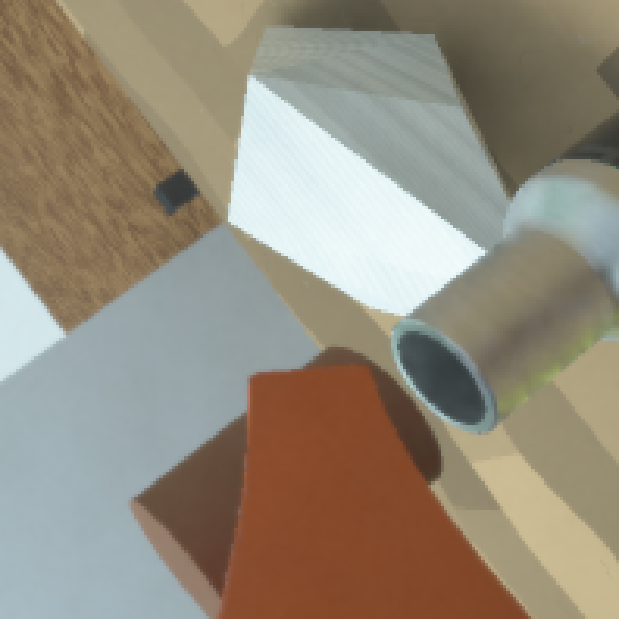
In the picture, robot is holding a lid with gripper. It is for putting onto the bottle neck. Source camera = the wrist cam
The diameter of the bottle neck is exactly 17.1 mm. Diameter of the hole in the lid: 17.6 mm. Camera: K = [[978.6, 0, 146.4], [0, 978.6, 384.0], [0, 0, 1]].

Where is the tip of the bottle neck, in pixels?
[440, 378]
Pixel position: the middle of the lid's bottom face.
[380, 413]
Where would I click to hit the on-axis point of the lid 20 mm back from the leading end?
[254, 515]
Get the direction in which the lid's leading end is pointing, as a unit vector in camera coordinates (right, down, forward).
[0.78, -0.58, 0.22]
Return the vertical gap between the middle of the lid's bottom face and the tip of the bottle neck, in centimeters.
0.84
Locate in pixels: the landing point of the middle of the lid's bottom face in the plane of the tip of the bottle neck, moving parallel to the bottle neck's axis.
[430, 372]
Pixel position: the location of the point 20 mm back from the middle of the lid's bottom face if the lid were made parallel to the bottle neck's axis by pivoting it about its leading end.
[254, 515]
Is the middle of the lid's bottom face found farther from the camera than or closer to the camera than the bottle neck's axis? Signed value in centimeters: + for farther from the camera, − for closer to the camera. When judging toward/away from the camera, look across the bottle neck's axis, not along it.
0.09
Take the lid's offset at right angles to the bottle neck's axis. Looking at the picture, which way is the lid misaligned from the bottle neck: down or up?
Up
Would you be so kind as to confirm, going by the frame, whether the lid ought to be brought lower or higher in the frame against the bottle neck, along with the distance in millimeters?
Lower, 1.3 mm
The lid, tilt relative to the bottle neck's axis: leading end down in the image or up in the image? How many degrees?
0°
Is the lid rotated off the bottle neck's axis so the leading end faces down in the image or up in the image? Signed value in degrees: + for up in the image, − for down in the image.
0
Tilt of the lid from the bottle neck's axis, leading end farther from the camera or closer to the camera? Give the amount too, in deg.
0°
